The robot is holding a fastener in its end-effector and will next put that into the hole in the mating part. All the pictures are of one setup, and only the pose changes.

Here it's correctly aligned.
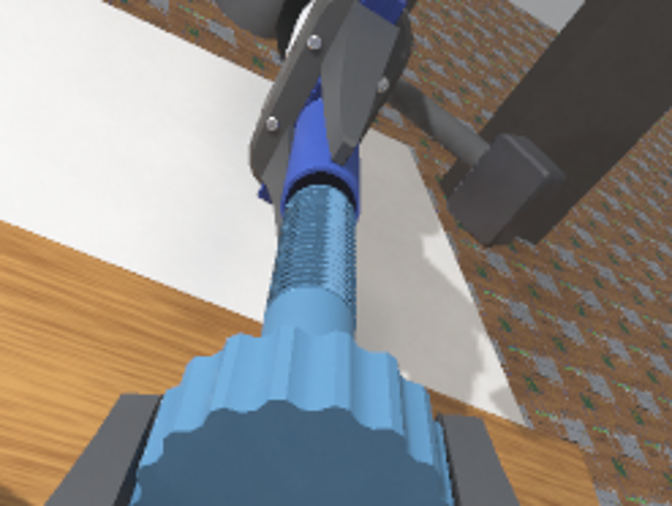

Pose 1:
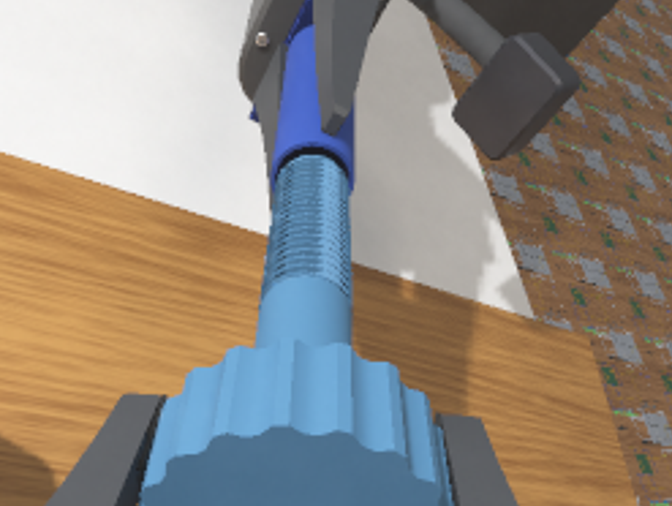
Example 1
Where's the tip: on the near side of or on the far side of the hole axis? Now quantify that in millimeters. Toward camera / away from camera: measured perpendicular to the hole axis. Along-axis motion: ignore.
0.0 mm
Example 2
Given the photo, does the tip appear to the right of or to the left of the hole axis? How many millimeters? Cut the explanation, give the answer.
0.0 mm
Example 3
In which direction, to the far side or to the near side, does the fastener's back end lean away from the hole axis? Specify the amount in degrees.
near side, 7°
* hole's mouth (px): (312, 181)
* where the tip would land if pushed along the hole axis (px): (312, 181)
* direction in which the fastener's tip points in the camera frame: [0.06, -0.67, 0.74]
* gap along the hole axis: 3.9 mm

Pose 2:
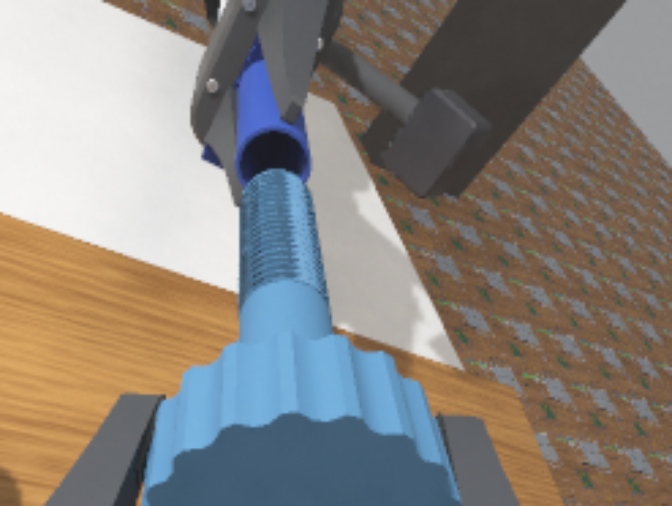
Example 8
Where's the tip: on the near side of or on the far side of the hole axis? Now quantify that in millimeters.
0.0 mm
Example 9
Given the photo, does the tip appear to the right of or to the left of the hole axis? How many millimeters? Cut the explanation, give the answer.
right, 0.1 mm
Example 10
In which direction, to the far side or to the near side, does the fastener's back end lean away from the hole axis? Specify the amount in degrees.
0°
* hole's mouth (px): (273, 165)
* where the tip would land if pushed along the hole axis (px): (274, 165)
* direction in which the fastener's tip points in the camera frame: [-0.03, -0.64, 0.77]
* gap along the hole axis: 28.0 mm

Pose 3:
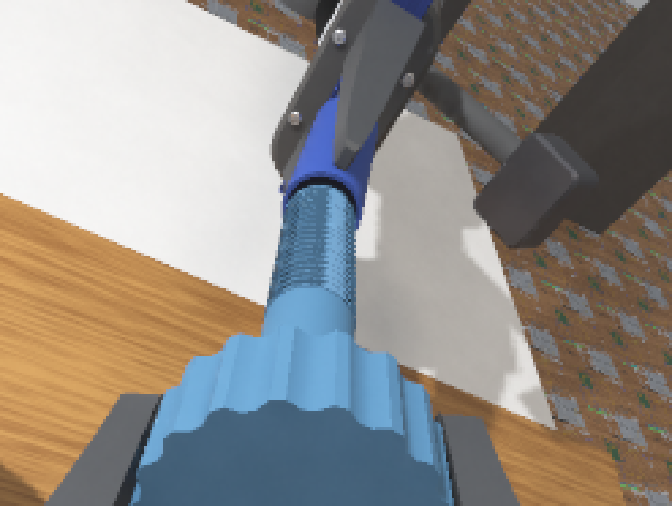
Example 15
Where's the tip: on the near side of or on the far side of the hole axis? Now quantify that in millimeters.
near side, 0.2 mm
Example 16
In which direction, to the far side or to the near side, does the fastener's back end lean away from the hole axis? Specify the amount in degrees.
near side, 3°
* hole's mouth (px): (321, 212)
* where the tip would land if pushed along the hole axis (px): (321, 211)
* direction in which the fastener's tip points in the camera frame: [0.08, -0.60, 0.79]
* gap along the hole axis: 5.4 mm

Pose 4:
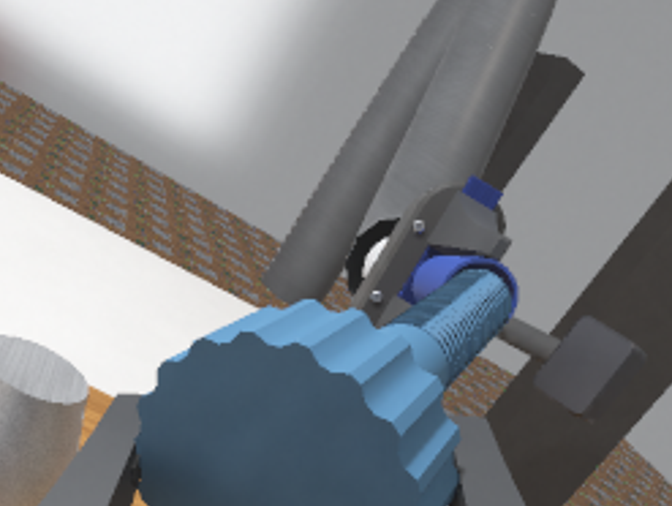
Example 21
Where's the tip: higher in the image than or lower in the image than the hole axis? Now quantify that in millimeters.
lower, 0.9 mm
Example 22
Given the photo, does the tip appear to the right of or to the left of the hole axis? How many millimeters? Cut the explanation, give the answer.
left, 3.6 mm
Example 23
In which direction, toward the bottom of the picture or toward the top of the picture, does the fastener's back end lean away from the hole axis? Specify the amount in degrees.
down, 9°
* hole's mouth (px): (479, 297)
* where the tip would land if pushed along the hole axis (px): (466, 300)
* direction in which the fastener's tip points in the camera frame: [0.47, -0.36, 0.81]
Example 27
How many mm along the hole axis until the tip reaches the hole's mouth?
Can't tell exactly from nearly end-on: roughly 8 to 33 mm. A side view would help.

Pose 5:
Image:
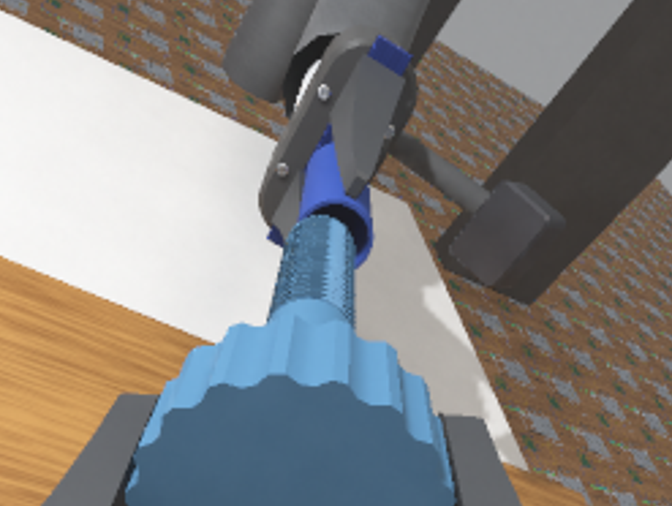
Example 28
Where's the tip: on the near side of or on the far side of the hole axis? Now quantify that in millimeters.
near side, 0.2 mm
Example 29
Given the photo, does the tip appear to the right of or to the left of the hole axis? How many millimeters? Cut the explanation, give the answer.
left, 3.9 mm
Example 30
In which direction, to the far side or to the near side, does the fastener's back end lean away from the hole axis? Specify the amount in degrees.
near side, 1°
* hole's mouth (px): (334, 239)
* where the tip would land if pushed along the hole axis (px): (320, 237)
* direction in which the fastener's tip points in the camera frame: [0.09, -0.53, 0.84]
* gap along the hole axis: 9.9 mm
